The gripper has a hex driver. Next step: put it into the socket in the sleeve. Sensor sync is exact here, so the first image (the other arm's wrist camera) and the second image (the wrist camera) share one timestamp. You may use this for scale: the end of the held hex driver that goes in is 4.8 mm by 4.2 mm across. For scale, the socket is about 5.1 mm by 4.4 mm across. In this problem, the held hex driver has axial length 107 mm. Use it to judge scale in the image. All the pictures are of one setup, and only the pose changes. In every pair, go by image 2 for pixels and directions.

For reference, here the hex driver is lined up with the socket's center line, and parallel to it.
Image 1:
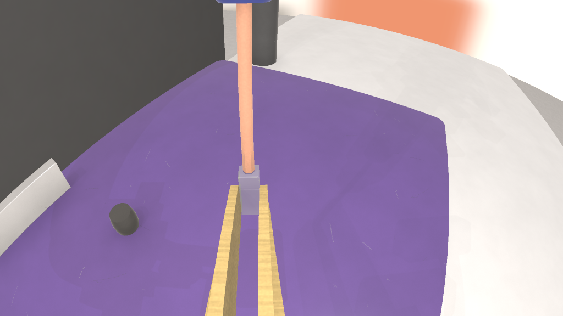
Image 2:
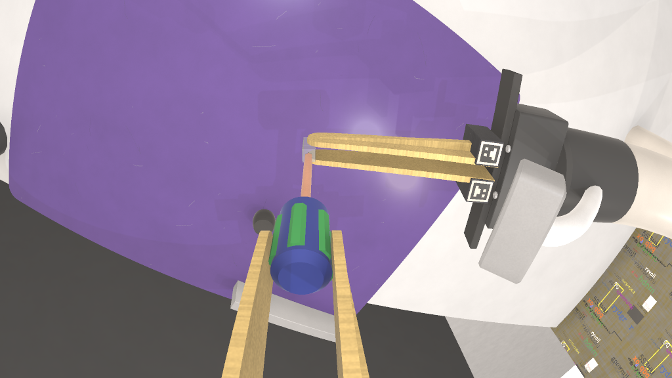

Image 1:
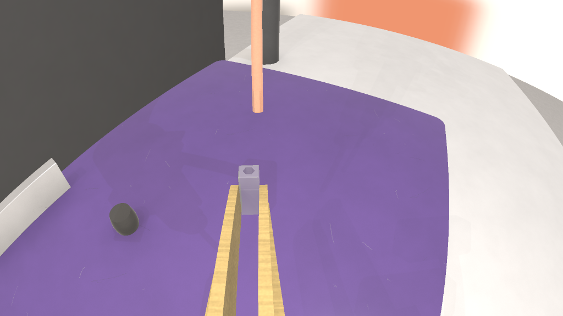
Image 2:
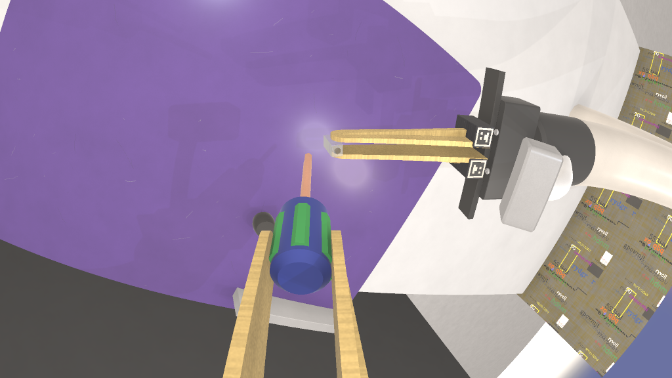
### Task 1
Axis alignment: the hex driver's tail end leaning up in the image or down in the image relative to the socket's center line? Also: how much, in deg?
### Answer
0°
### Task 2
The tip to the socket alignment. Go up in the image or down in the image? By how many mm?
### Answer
5 mm down
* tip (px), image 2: (308, 156)
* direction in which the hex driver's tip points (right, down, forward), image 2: [-0.06, -0.48, 0.88]
